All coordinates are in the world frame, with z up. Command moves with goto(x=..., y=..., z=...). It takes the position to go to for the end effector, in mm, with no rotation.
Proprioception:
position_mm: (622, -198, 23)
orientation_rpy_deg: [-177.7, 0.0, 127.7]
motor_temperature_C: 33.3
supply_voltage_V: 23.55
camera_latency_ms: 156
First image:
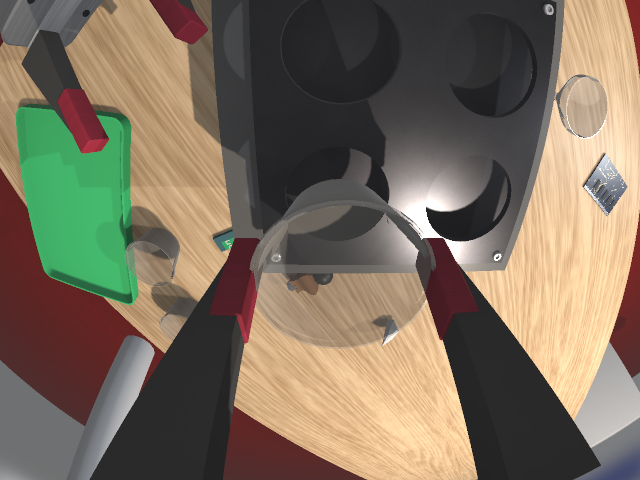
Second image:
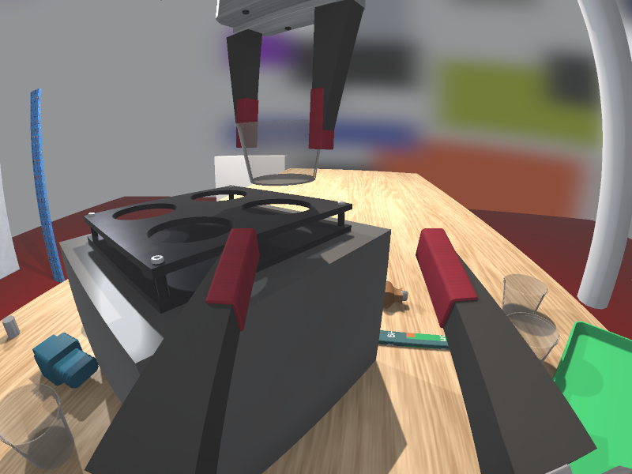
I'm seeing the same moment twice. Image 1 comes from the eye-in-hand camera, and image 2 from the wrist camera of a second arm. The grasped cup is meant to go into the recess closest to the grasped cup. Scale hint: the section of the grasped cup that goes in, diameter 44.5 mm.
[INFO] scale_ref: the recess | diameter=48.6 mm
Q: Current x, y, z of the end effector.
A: (622, -198, 23)

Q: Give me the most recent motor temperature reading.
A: 33.3 C
